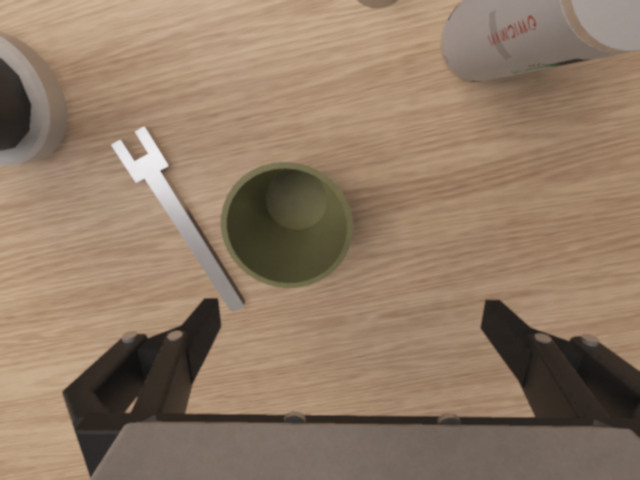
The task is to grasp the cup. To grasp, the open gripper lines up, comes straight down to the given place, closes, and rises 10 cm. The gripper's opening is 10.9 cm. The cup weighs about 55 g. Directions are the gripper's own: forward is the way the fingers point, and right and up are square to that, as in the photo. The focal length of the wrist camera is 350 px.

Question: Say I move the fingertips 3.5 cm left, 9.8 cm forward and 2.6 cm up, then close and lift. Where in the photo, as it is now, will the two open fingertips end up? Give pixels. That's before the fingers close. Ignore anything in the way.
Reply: (205, 198) and (371, 198)

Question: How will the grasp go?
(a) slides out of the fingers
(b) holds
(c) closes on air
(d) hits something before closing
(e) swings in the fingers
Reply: b
